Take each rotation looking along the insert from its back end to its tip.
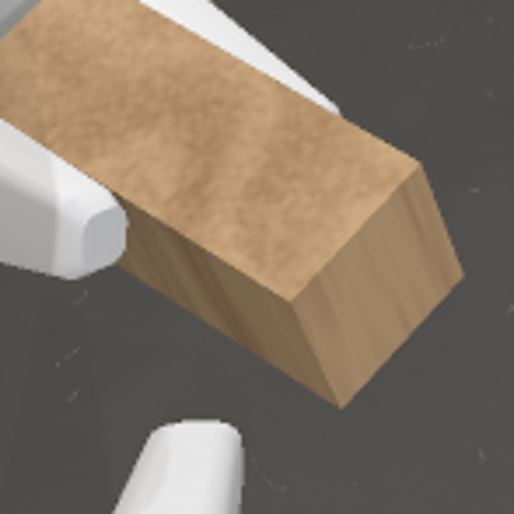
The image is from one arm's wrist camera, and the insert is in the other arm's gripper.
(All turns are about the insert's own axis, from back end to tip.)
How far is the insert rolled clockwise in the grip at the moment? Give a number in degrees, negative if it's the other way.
31
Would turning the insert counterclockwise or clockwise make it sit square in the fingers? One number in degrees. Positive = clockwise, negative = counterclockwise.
-31
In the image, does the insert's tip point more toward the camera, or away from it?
Toward
